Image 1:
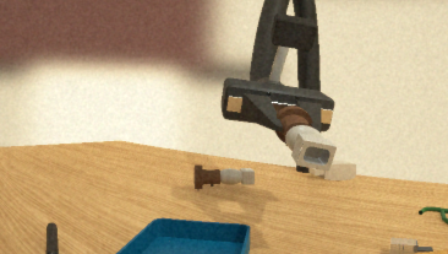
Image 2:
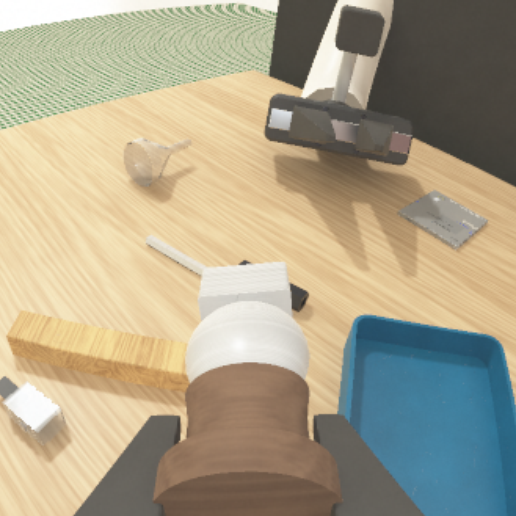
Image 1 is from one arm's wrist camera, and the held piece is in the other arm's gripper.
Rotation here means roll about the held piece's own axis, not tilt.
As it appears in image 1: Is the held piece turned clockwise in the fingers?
Yes
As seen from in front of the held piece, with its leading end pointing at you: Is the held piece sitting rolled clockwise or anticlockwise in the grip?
Clockwise
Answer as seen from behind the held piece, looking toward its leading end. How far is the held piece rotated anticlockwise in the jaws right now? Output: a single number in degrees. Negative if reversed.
5
